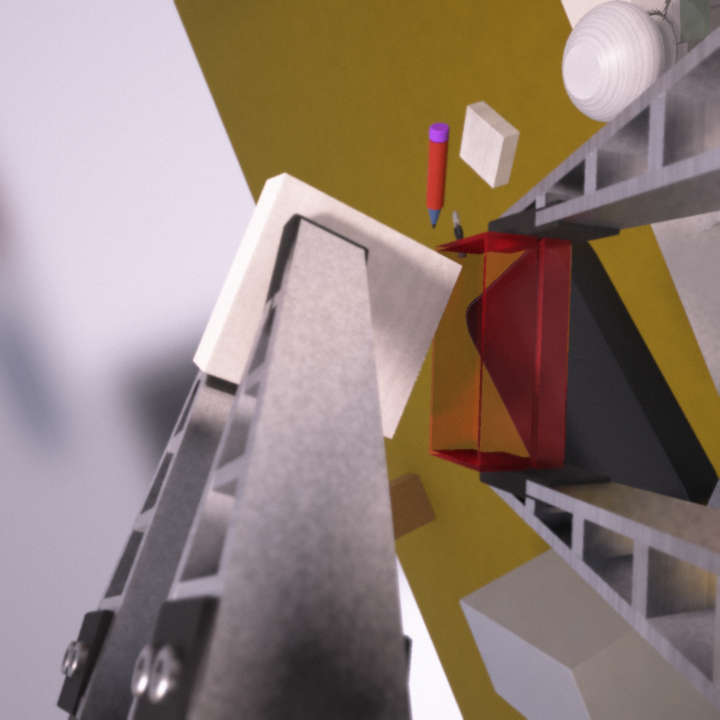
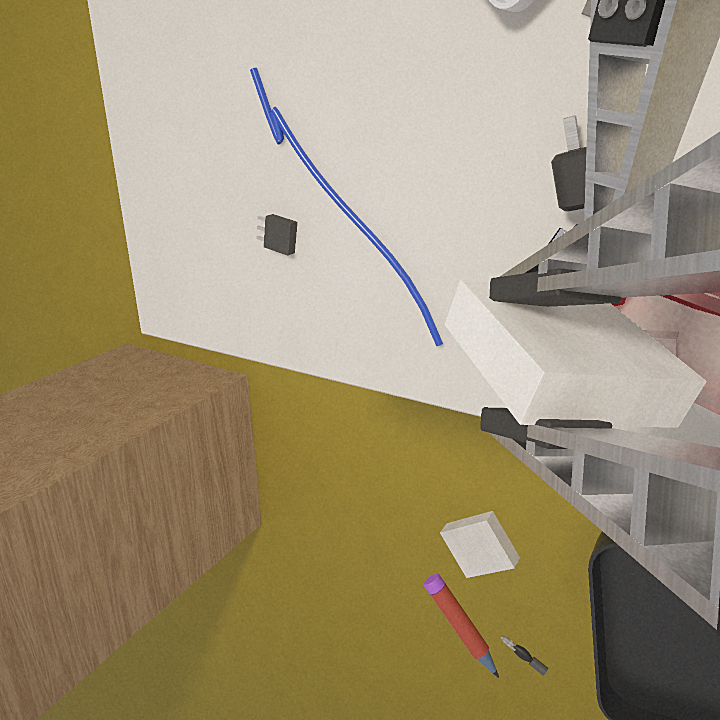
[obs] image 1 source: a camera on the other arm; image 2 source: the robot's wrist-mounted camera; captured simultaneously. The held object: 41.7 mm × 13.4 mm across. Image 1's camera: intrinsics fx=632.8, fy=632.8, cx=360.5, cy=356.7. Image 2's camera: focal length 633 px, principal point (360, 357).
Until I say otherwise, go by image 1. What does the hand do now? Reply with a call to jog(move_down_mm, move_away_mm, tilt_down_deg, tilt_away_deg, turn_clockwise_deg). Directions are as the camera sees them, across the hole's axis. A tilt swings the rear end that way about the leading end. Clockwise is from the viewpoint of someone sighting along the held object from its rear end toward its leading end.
jog(0.4, -3.4, 19, 4, -7)

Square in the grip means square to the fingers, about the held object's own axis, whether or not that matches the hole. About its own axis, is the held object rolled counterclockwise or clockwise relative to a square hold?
Clockwise
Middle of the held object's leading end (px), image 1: (413, 348)
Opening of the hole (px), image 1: (456, 351)
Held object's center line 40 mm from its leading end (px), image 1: (257, 280)
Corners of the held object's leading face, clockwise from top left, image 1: (433, 264), (462, 266), (392, 439), (368, 424)
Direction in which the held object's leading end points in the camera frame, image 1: [0.84, 0.35, 0.42]
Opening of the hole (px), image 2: (660, 339)
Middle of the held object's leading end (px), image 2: (636, 356)
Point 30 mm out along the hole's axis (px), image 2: (595, 357)
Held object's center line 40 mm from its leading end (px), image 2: (504, 346)
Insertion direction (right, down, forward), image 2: [0.79, -0.16, 0.59]
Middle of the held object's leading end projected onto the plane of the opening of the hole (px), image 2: (655, 350)
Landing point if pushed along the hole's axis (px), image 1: (448, 349)
